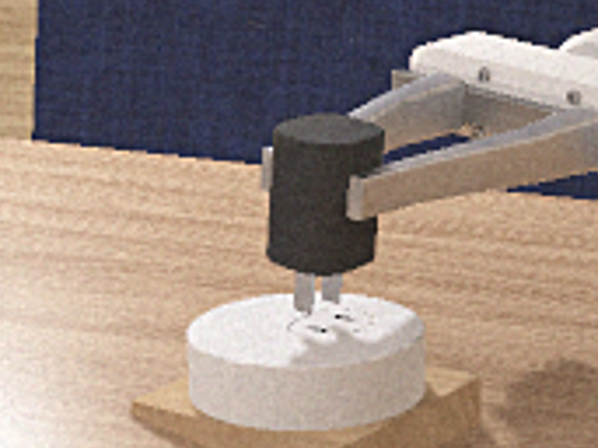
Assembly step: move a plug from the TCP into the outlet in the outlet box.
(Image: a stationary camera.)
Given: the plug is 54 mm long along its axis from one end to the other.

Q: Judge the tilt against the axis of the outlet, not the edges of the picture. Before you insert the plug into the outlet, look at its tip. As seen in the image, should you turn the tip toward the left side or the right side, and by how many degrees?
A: The right side, 5 degrees
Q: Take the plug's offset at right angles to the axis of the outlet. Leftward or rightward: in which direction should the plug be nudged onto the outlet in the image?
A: Rightward
